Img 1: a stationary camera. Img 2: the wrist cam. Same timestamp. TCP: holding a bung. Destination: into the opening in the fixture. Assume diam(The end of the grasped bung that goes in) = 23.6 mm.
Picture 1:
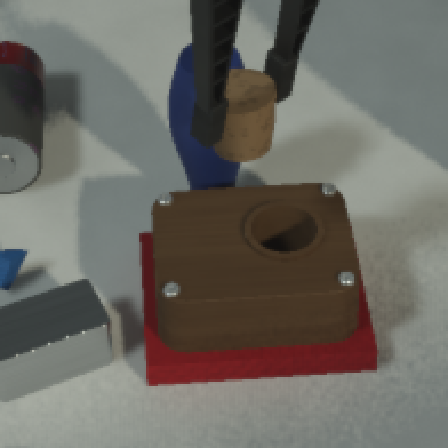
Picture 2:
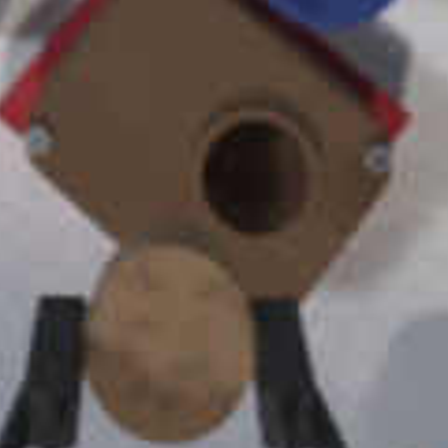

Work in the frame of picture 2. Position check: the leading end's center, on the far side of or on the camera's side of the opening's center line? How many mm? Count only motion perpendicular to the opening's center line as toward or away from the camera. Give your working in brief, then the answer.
Picture 2: leading end at (169, 283), opening at (255, 177)
Picture 1: leading end at (242, 143), opening at (284, 228)
Let g be the gap along the axis, d the offset away from picture 2's camera, and s the offset to the right in picture 2
s ≈ -19.5 mm
In picture 2 it looks 10.7 mm out along the axis: 0.33 g + 0.94 d + 0.12 s = 10.7
In picture 1 it looks 27.7 mm out along the axis: 0.72 g - 0.38 d + 0.58 s = 27.7
Solving: g = 51.9 mm, d = -4.3 mm
Answer: camera's side, 4.3 mm
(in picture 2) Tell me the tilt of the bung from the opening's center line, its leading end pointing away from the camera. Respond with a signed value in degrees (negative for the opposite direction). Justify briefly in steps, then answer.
If it were straight, the bung would be seen about 23° from end-on
It's seen about 19° from end-on
Its rear end leans 23 - 19 = 4° towards the camera, so its leading end points away from the camera
Answer: 4
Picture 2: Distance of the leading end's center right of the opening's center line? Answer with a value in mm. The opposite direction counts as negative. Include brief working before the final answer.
Leading end at (169, 283), opening at (255, 177)
Gap along the axis ≈ 51.8 mm
Pushed straight in, it lands at (165, 173)
Its miss has a component of 88.6 px left
Scale that way ≈ 4.54 px/mm
Offset = 88.6 / 4.54 = 19.5 mm
Answer: -19.5
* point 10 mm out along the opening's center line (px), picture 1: (284, 208)
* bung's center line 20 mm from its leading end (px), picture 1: (238, 95)
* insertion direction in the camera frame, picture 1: [0.02, 0.83, 0.55]
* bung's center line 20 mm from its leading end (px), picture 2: (168, 336)
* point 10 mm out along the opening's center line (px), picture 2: (260, 194)
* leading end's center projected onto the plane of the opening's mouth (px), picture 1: (243, 255)
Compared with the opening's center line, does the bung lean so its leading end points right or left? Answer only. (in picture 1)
right
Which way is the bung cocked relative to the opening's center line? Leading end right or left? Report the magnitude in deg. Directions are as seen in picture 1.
right, 4°
